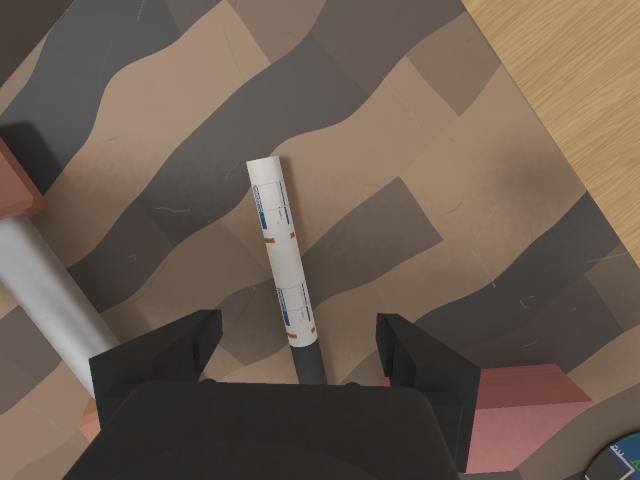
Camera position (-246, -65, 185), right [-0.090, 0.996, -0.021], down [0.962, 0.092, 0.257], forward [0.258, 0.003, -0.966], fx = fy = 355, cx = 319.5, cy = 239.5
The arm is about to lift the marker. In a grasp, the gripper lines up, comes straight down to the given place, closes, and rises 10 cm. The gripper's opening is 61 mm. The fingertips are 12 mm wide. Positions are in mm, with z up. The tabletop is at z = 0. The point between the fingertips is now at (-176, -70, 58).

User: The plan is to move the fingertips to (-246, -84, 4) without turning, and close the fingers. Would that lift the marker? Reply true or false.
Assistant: false
